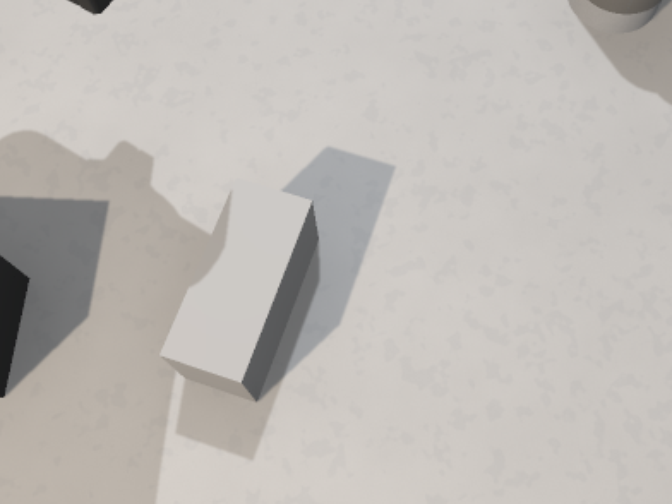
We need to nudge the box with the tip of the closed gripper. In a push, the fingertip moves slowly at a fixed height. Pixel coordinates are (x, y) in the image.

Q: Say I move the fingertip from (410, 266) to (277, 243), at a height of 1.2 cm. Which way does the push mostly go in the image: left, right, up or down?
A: left

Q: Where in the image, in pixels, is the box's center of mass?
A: (246, 291)

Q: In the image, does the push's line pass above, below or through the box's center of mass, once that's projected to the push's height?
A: Above it

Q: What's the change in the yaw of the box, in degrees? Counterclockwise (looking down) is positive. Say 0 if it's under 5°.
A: 33
